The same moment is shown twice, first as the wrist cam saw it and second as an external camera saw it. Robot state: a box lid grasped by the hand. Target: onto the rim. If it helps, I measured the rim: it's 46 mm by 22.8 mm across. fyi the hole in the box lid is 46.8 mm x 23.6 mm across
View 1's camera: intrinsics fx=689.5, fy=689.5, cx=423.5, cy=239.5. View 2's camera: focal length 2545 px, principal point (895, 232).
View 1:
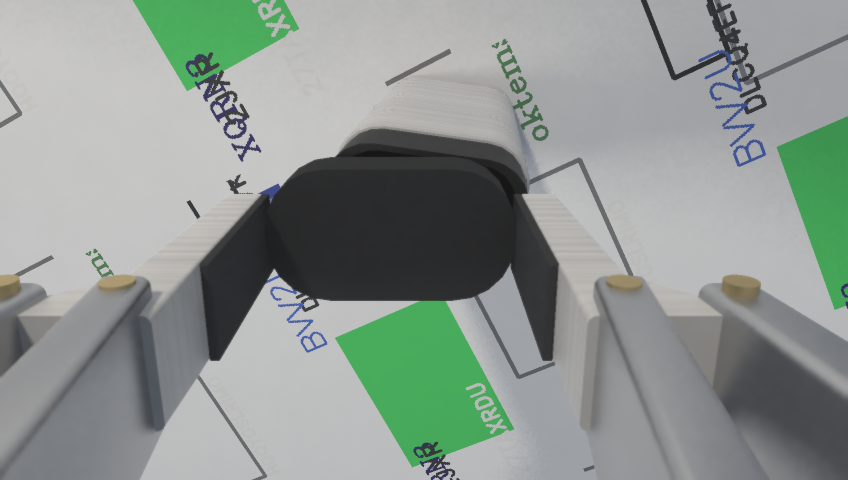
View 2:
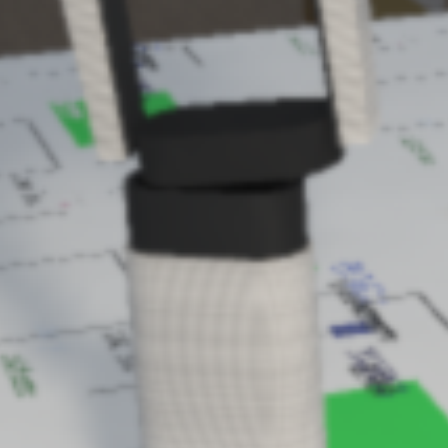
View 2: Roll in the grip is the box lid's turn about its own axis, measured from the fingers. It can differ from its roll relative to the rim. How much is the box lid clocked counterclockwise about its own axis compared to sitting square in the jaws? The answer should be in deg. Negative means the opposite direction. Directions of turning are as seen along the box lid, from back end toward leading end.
0
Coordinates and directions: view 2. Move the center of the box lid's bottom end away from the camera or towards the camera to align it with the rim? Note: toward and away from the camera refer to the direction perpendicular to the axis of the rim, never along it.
Towards
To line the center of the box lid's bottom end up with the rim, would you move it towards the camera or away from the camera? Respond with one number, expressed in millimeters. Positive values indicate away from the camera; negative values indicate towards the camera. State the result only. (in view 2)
-1.6
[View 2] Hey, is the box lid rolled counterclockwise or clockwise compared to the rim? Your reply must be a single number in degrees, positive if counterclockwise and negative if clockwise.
7
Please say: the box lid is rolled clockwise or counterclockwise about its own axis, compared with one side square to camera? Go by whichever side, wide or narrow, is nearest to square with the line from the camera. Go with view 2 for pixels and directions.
Clockwise
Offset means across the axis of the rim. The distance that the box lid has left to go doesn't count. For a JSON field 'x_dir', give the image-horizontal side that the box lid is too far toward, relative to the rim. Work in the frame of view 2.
right
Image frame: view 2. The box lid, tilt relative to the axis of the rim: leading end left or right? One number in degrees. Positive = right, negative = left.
5
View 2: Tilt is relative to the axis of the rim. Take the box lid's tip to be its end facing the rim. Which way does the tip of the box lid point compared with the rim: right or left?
Right
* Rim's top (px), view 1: (425, 201)
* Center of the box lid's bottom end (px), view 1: (393, 219)
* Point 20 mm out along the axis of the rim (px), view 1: (416, 230)
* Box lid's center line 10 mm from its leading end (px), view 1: (391, 232)
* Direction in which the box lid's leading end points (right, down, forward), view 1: [0.00, -0.31, 0.95]
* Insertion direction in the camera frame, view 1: [0.08, -0.34, 0.94]
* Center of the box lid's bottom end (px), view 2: (244, 165)
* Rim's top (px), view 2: (214, 178)
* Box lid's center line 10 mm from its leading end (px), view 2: (238, 128)
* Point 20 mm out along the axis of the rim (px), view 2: (208, 102)
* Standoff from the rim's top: 2.4 mm
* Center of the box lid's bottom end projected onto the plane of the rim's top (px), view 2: (244, 174)
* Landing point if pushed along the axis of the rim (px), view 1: (394, 215)
